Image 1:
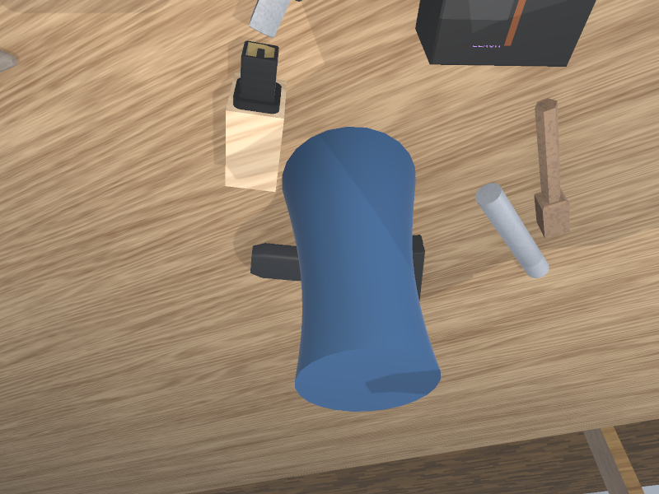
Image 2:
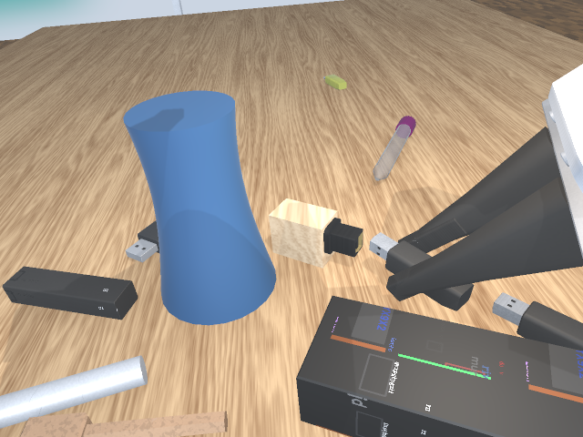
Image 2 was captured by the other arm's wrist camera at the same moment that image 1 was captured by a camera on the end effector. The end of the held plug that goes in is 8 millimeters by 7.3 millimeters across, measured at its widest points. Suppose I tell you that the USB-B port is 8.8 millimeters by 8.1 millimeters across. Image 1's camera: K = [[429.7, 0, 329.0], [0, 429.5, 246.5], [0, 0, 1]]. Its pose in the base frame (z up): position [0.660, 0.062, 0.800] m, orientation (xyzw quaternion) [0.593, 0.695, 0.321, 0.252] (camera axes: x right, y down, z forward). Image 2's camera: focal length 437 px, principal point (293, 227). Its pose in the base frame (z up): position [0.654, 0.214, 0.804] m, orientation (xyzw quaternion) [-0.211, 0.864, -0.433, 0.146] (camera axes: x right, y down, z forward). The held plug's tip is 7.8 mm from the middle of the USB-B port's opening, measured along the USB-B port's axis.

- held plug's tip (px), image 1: (262, 28)
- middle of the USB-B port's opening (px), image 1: (260, 50)
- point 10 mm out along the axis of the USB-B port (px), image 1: (263, 15)
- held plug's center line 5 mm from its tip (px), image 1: (269, 11)
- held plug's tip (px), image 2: (374, 241)
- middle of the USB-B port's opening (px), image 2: (359, 243)
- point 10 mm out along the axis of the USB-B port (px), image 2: (378, 248)
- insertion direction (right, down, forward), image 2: [-0.86, -0.24, 0.44]
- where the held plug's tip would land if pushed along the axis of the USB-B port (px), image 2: (359, 237)
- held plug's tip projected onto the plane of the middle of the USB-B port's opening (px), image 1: (260, 56)
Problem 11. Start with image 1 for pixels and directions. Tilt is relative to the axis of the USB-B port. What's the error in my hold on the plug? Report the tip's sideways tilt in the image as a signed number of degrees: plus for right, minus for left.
-19°
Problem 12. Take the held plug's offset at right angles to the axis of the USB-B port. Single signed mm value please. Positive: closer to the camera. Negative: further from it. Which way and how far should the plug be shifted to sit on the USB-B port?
-3.6
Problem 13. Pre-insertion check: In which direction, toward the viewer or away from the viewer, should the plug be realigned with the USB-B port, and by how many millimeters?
Away from the viewer, 3.6 mm
